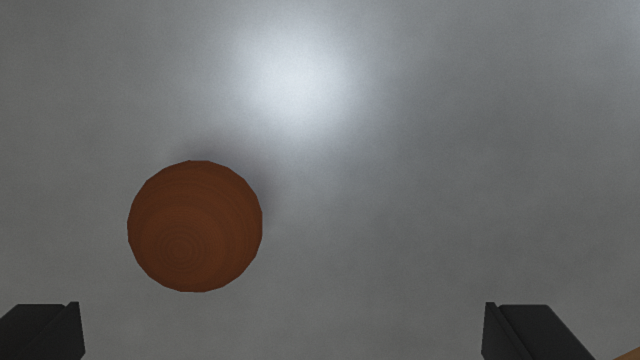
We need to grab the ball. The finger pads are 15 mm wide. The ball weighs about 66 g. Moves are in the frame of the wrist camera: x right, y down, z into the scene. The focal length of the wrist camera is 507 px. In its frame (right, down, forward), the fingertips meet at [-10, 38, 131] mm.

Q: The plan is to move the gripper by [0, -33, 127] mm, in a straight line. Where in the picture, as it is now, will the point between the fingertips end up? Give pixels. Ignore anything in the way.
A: [301, 189]

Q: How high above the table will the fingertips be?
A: -1 mm

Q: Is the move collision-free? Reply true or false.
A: false
